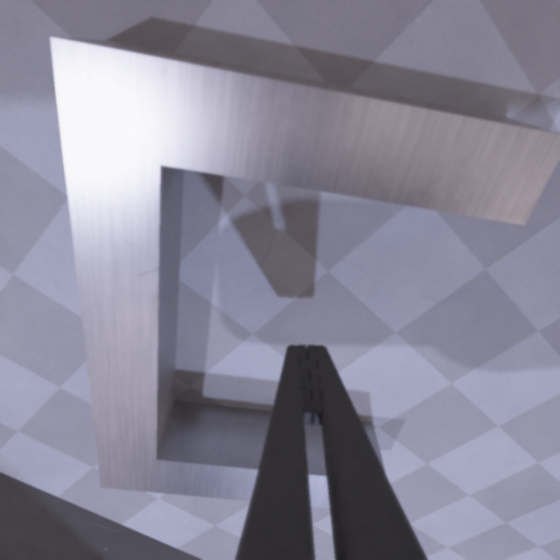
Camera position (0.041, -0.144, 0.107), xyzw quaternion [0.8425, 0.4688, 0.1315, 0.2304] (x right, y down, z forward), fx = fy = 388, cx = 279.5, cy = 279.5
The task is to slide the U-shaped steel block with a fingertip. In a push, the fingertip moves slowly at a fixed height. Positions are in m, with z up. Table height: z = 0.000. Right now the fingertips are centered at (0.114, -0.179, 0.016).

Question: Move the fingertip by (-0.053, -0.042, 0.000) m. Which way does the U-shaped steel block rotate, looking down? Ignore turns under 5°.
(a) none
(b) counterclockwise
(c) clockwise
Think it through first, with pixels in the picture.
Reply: The push goes from (306, 350) to (79, 288).
In the picture, it goes mostly left.
The center of mass is at (227, 326). Projected to the push's height, it's at (226, 332).
The push's line passes through the center of mass.
Pushing left, through the center of mass, slides it with almost no turn.
Answer: a

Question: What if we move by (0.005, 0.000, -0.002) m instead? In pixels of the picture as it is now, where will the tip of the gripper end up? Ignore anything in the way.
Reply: (313, 357)
